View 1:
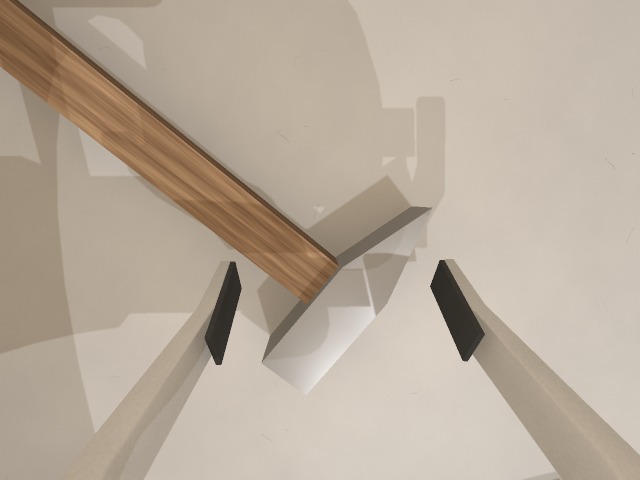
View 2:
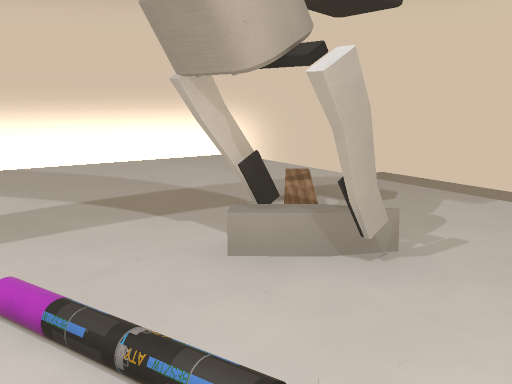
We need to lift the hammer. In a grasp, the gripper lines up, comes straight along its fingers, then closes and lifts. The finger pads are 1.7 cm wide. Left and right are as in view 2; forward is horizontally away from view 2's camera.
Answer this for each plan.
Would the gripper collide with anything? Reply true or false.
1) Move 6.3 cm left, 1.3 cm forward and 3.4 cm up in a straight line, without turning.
false
